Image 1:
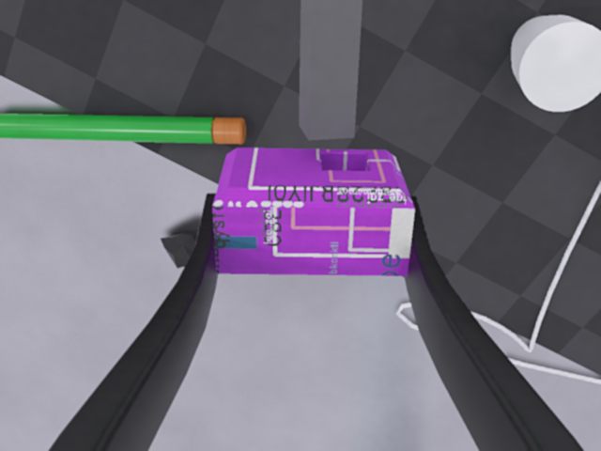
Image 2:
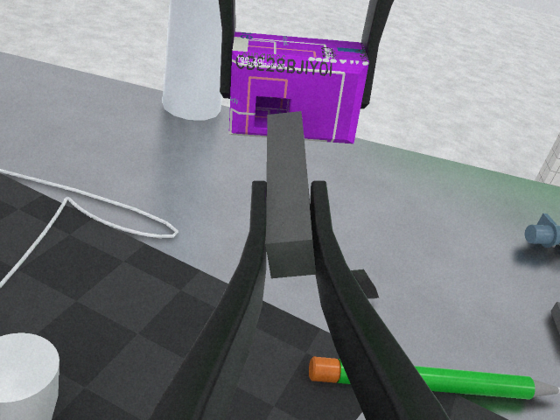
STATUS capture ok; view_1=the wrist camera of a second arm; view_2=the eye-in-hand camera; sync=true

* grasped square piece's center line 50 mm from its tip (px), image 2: (291, 256)

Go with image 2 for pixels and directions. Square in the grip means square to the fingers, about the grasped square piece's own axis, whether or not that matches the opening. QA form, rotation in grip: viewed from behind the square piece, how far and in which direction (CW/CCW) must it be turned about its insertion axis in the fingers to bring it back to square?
7° CW

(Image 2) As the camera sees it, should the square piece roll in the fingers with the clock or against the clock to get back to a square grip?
with the clock
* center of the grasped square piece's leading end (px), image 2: (286, 128)
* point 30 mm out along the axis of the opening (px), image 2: (271, 176)
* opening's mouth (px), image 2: (272, 113)
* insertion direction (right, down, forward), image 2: [-0.01, -0.59, 0.81]

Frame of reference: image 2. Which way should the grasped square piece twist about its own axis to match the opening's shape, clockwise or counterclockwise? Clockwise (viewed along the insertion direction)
clockwise
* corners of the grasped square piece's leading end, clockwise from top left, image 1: (298, 125), (342, 122), (354, 137), (308, 140)
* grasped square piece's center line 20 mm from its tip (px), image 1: (330, 20)

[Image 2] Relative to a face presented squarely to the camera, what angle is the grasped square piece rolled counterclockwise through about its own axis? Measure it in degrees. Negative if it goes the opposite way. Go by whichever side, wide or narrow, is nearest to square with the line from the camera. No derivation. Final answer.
+4
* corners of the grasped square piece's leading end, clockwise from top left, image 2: (267, 114), (301, 111), (304, 140), (271, 144)
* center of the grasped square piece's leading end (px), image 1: (325, 131)
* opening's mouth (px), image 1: (344, 160)
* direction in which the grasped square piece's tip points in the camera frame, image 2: [-0.01, -0.59, 0.81]

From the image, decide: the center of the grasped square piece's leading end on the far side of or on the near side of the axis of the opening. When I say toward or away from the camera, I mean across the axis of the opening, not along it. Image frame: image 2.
far side

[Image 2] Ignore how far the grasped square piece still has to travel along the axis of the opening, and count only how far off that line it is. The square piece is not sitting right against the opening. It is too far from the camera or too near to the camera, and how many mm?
Too far from the camera, by 1.3 mm.
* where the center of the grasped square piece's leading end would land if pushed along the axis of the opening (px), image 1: (324, 158)
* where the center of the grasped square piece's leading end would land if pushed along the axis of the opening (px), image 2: (285, 117)
